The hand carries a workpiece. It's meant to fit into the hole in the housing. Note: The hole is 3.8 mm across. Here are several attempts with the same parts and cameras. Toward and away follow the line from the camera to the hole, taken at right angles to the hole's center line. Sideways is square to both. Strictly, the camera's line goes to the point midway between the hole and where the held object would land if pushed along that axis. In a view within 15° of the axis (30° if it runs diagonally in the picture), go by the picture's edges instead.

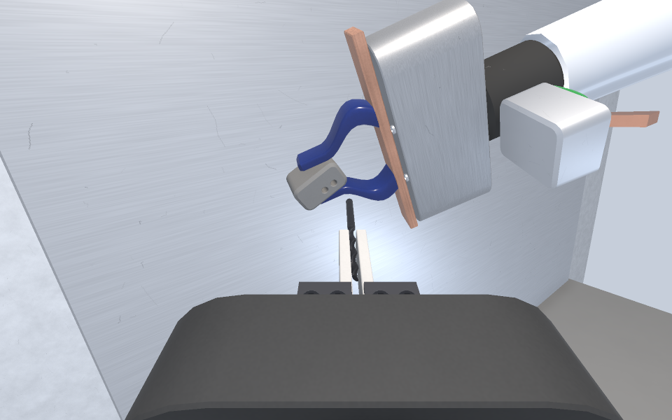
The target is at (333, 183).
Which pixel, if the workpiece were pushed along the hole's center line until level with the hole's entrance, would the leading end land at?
(334, 181)

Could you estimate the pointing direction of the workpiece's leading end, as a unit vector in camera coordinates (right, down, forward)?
[0.00, -0.50, 0.86]

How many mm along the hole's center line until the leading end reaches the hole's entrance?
25.7 mm

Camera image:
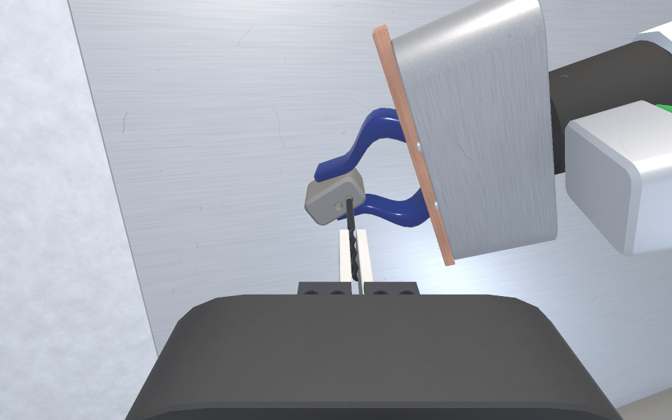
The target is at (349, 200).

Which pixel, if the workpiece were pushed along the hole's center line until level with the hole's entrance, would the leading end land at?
(349, 200)

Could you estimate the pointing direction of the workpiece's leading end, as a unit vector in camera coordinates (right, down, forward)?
[0.00, -0.50, 0.86]

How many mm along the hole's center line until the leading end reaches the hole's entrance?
1.4 mm

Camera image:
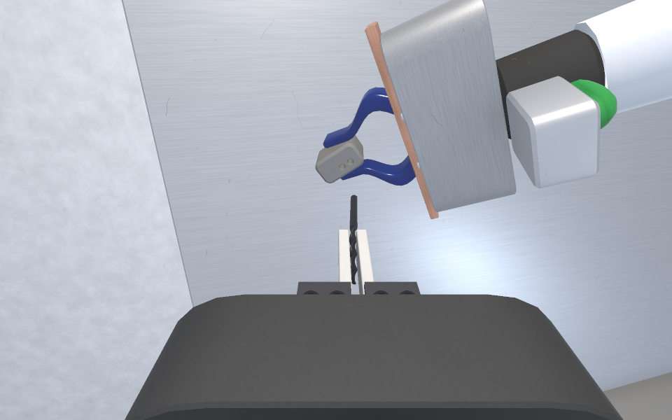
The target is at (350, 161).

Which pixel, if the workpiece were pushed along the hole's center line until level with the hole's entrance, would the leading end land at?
(354, 158)

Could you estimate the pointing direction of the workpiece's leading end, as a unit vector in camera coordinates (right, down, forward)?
[0.06, -0.56, 0.83]

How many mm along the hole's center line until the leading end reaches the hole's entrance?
53.3 mm
